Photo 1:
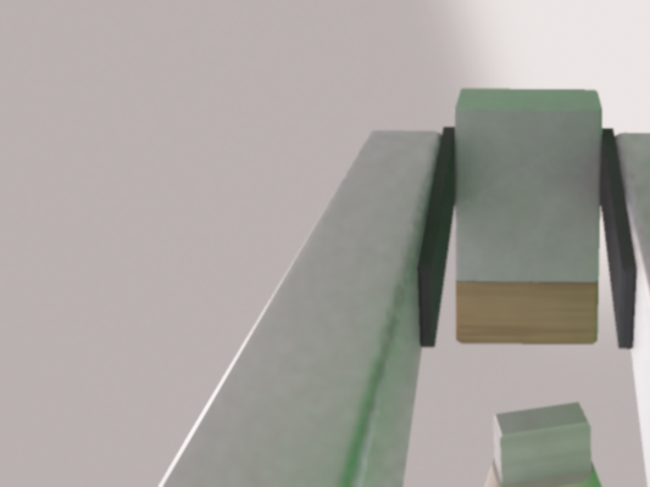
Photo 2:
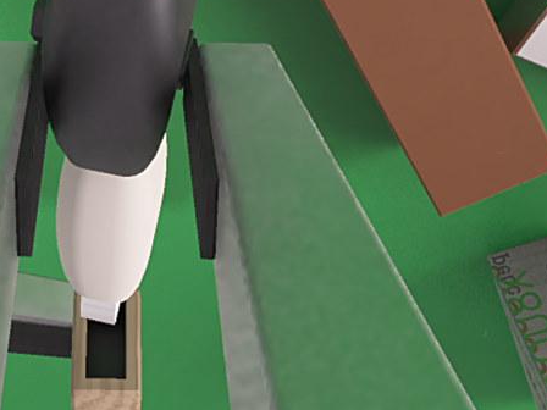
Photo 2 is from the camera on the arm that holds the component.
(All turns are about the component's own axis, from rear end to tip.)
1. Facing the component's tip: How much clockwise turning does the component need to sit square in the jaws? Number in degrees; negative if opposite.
+12
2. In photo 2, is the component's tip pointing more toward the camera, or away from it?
Away
